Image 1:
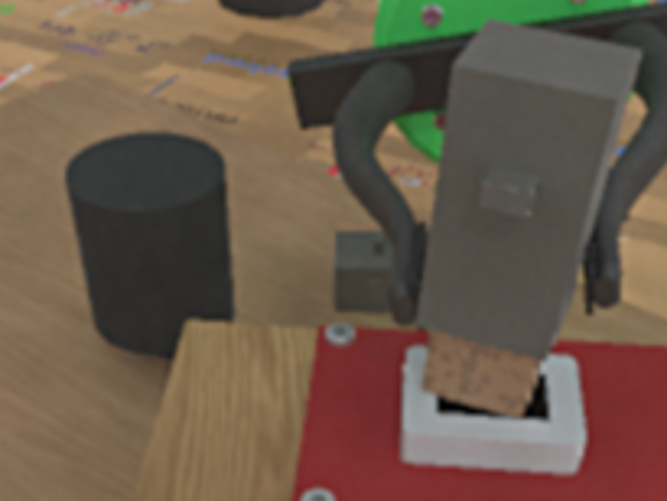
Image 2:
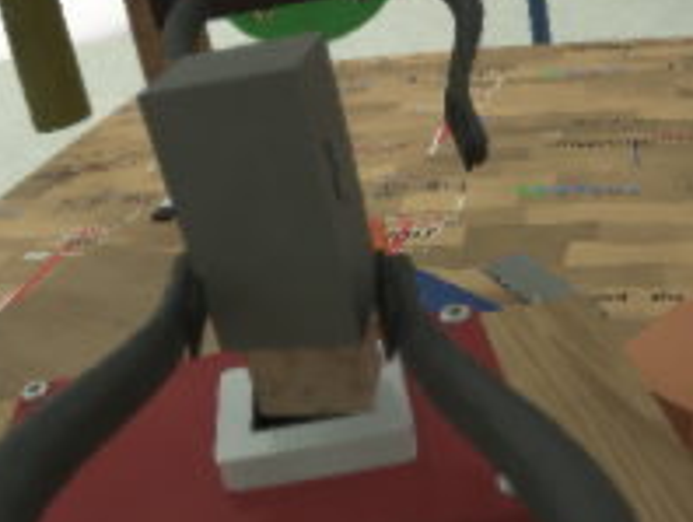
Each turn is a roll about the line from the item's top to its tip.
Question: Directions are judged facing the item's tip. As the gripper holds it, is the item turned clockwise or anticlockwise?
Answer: Anticlockwise
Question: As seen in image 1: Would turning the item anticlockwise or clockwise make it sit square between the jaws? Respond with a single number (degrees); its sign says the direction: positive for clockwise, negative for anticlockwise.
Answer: -14
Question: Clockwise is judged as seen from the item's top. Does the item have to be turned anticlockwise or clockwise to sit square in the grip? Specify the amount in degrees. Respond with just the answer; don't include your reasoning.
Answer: Anticlockwise, 14 degrees
